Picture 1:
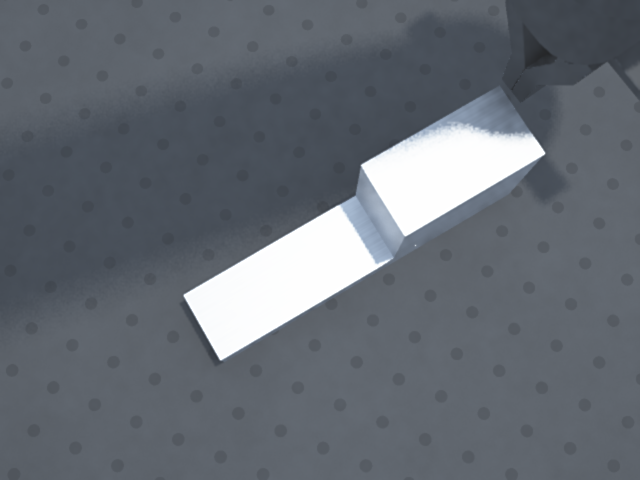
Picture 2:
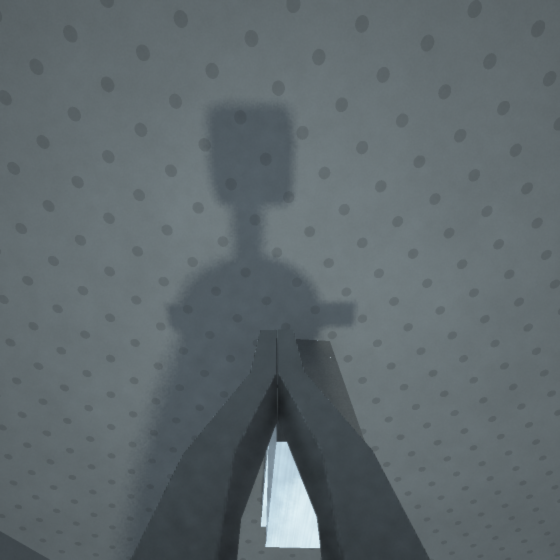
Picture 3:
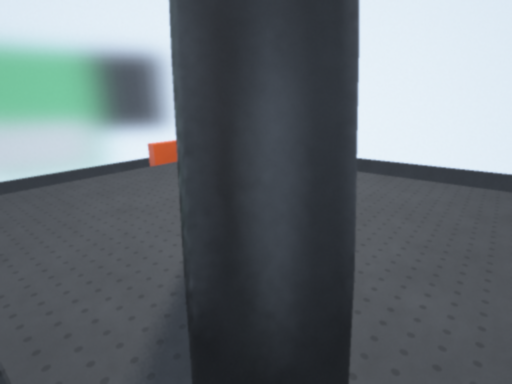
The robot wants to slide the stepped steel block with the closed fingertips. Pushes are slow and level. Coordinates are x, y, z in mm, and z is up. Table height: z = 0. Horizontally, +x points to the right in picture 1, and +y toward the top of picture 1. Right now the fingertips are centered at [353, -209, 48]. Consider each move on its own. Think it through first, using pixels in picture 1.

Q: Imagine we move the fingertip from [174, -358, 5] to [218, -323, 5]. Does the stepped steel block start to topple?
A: Center of mass: [402, 206]
Path: [151, 403] to [244, 329]
The push is 5 mm up, and the edge of the base is 57 mm past the center of mass.
Tipping takes table friction over about 11.4, and most tables have less.
Answer: No

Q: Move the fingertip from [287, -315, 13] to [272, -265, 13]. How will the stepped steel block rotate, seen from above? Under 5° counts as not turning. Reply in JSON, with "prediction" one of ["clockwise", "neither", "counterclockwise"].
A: Center of mass: [402, 206]
Path: [385, 311] to [355, 211]
Looking along the push, its line passes 20 mm left of the center of mass.
Pushing on the left turns it clockwise.
Answer: {"prediction": "clockwise"}

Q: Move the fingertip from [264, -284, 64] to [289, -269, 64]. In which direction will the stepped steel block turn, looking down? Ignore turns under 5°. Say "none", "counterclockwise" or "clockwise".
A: Center of mass: [402, 206]
Path: [341, 228] to [399, 194]
The line of the push goes through the center of mass.
That leaves almost no lever to turn it.
Answer: none

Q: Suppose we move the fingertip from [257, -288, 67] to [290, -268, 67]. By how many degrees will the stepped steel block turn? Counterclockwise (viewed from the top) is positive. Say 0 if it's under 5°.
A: Center of mass: [402, 206]
Path: [325, 234] to [400, 191]
Looking along the push, its line passes 1 mm left of the center of mass.
That leaves almost no lever to turn it.
Answer: 0

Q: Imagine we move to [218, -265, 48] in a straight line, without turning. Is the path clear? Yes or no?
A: Path of the gripper's tip: [529, 77] to [239, 193]
Height above the table: 48 mm to 48 mm
After 13 mm, a finger hits the stepped steel block at [499, 86].
Answer: No
